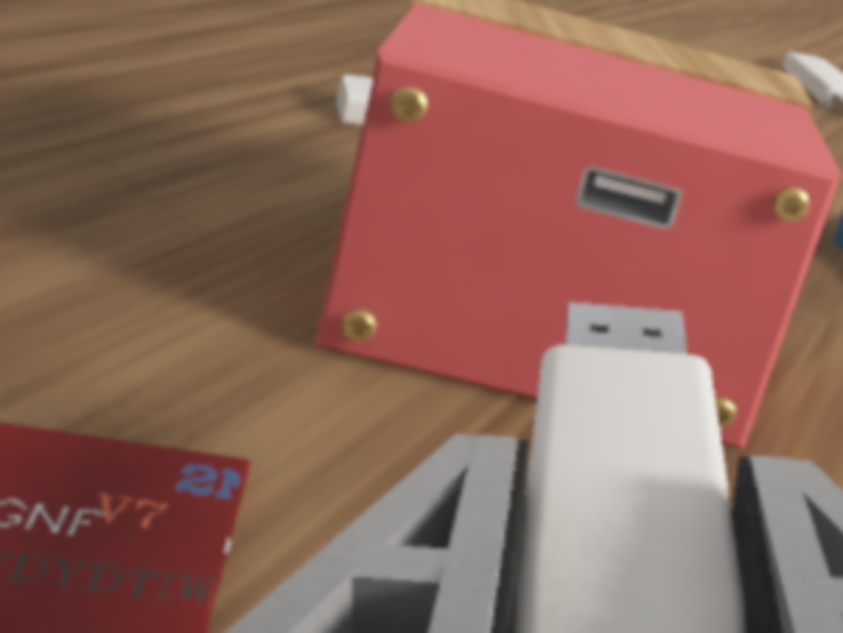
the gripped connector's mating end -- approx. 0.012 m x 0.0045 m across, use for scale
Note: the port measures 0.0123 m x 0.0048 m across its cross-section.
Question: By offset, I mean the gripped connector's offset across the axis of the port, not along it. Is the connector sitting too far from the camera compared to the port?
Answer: Yes
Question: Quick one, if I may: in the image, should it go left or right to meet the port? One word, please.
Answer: right
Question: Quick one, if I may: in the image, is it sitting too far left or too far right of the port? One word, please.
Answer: left
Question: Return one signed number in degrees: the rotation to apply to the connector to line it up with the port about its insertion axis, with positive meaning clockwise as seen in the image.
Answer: 10
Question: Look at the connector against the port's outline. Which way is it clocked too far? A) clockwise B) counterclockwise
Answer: B
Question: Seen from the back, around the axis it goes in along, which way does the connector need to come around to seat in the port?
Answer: Clockwise
